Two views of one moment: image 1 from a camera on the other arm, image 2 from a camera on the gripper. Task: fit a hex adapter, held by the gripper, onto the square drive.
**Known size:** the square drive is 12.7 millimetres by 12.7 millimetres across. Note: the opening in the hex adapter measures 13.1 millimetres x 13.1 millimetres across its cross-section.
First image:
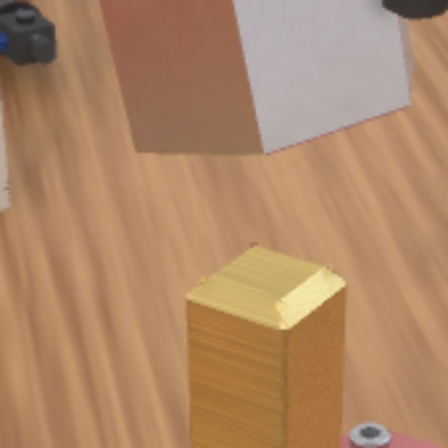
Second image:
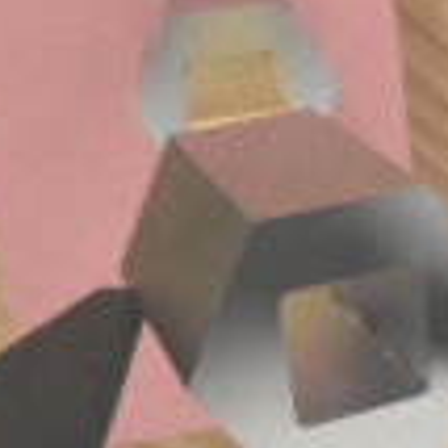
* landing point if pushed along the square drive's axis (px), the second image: [250, 188]
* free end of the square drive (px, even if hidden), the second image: [246, 171]
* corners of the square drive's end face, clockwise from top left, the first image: [196, 279], [252, 240], [336, 265], [282, 306]
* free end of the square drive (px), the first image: [266, 272]
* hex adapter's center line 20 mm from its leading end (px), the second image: [316, 301]
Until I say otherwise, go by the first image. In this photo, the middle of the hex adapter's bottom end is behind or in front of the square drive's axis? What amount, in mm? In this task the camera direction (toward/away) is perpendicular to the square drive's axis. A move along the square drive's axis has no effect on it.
2.0 mm behind
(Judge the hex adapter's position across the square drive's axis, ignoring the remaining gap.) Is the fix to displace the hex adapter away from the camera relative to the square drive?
No
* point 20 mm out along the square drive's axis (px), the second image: [255, 228]
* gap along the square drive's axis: 17.0 mm
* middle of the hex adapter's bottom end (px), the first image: [278, 107]
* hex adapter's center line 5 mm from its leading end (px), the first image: [268, 56]
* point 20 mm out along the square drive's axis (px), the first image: [266, 85]
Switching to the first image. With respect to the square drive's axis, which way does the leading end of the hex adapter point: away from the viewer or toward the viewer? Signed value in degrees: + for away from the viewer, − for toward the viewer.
-7.0
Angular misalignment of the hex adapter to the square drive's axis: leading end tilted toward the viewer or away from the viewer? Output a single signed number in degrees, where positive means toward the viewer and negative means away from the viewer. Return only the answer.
+7.0
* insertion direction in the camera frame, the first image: [-0.01, 0.77, 0.63]
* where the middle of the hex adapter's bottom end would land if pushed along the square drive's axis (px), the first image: [277, 263]
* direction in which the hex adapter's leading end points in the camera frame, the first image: [0.19, 0.83, 0.53]
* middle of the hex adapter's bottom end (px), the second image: [257, 238]
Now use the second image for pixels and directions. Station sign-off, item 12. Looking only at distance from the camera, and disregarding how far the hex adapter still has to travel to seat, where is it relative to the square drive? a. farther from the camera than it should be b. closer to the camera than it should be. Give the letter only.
a
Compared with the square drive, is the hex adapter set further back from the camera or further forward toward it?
Further back
